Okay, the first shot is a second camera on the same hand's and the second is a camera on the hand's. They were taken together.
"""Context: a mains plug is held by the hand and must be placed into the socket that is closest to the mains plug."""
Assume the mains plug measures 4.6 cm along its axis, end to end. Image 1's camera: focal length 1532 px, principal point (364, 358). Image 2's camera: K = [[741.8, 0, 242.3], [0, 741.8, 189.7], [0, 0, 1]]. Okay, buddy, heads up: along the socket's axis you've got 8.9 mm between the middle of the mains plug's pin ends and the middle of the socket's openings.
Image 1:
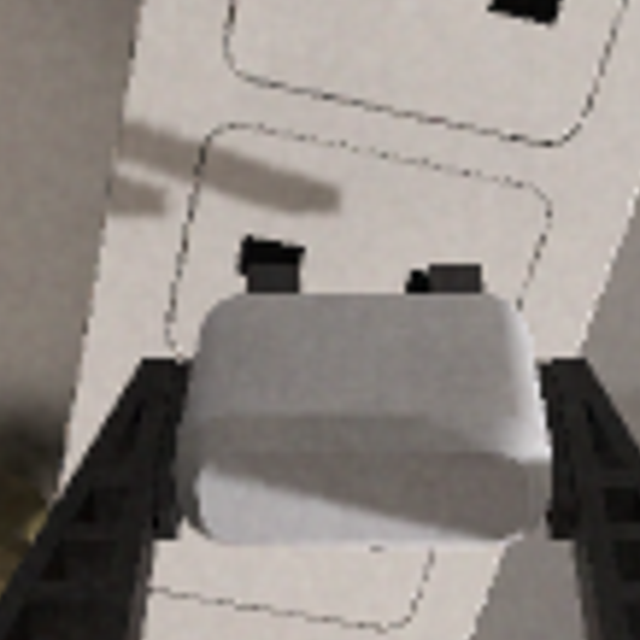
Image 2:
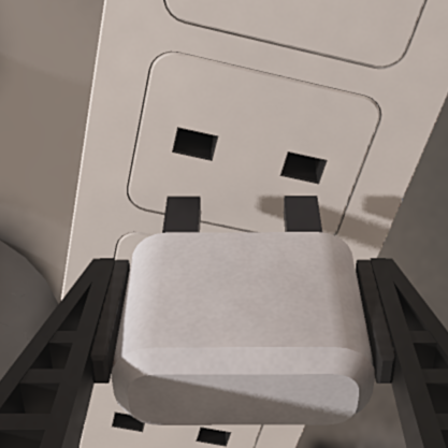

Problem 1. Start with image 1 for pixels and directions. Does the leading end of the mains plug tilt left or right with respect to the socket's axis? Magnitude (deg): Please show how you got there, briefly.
Leading end at (364, 277)
30 mm back along its center line: (363, 407)
If it were straight, that would be at (369, 419)
The difference has a component of 5.2 px left
At about 9.4 px/mm, that's 5.2 / 9.4 = 0.6 mm
Its rear end leans asin(0.6 / 30) = 1° that way, so its leading end points right
Final answer: right, 1°

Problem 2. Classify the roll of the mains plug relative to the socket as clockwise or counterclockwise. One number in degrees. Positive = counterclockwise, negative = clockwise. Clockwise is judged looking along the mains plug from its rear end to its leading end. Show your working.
Across its leading end, its midline runs from (249, 277) to (479, 277)
Matched to the socket, that would run from (252, 253) to (475, 301)
So it's rolled about 14° counterclockwise
Final answer: 14

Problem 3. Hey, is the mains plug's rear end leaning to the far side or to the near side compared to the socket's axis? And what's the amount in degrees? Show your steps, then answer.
Leading end at (364, 277)
30 mm back along its center line: (363, 407)
If it were straight, that would be at (369, 419)
The difference has a component of 11.9 px to the near side
At about 7.67 px/mm, that's 11.9 / 7.67 = 1.6 mm
Its rear end leans asin(1.6 / 30) = 3° that way, so its leading end points to the far side
Final answer: near side, 3°

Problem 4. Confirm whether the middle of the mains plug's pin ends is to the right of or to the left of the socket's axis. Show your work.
Leading end at (364, 277), socket at (353, 277)
Gap along the axis ≈ 8.9 mm
Pushed straight in, it lands at (363, 242)
Its miss has a component of 11.1 px right
Scale that way ≈ 7.76 px/mm
Offset = 11.1 / 7.76 = 1.4 mm
Final answer: right

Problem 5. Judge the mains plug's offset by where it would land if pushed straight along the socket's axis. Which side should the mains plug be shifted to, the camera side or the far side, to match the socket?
The far side, 5.1 mm.

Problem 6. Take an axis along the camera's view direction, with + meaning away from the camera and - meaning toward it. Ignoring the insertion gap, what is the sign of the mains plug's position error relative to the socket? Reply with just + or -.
-
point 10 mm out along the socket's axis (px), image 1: (354, 317)
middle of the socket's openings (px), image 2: (249, 156)
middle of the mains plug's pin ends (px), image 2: (242, 202)
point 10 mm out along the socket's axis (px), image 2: (249, 183)
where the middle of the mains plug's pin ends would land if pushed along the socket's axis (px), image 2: (243, 178)

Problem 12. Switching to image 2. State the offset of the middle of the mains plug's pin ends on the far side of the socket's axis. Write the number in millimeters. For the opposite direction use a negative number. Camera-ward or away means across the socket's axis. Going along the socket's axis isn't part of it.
5.1

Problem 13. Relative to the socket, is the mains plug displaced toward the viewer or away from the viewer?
Away from the viewer
